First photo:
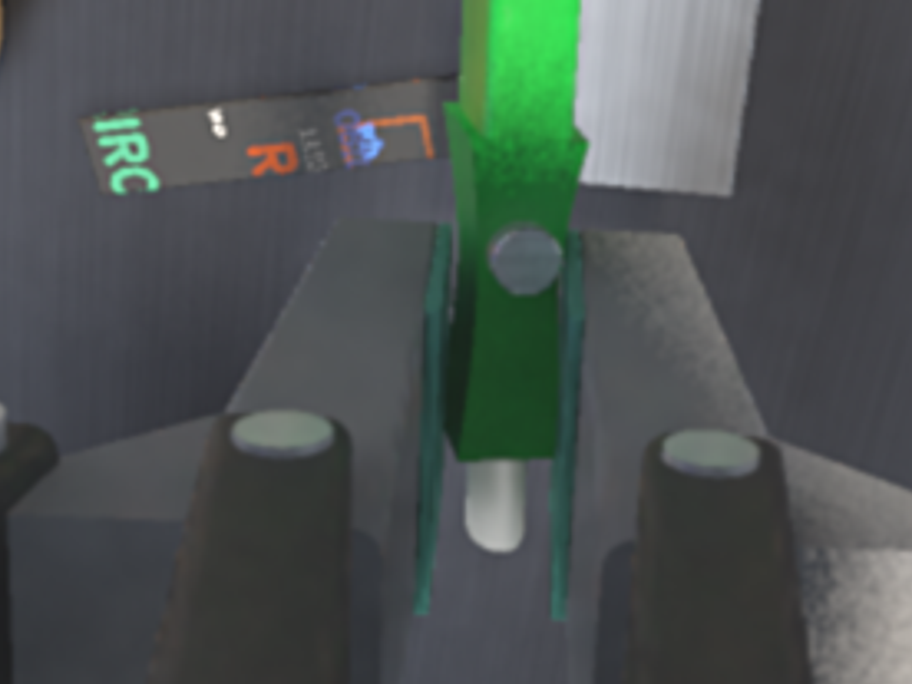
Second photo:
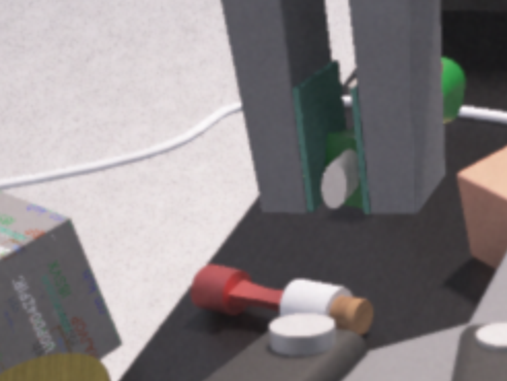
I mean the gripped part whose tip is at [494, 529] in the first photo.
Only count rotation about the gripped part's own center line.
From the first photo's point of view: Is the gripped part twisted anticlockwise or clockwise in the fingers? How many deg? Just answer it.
11 deg anticlockwise
